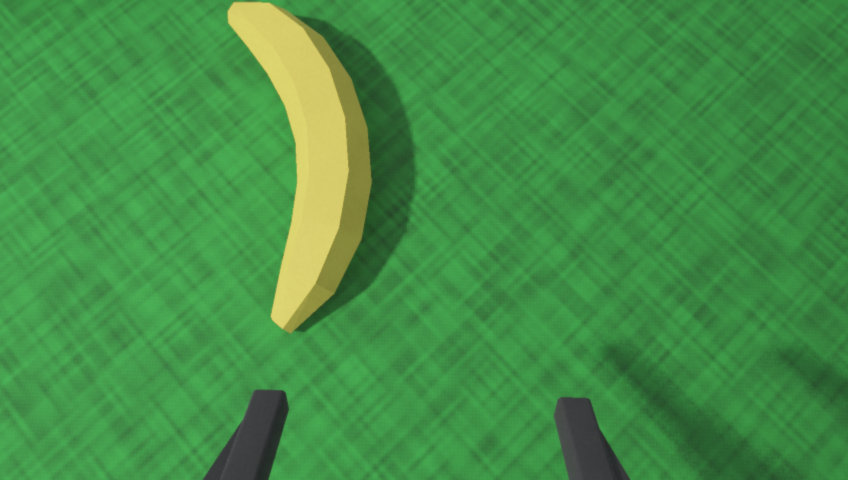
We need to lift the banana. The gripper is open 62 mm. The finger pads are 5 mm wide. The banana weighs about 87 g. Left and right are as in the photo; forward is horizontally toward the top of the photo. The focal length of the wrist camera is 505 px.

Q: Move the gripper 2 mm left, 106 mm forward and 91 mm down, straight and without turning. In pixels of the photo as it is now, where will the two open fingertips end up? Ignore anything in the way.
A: (350, 136) and (486, 139)

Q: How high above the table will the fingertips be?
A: 14 mm

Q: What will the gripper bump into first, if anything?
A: The banana

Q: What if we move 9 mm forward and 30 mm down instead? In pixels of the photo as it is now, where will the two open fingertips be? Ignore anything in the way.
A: (316, 357) and (527, 362)

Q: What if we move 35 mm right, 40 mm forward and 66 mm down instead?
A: (432, 271) and (597, 275)

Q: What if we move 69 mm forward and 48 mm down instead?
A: (334, 183) and (509, 187)
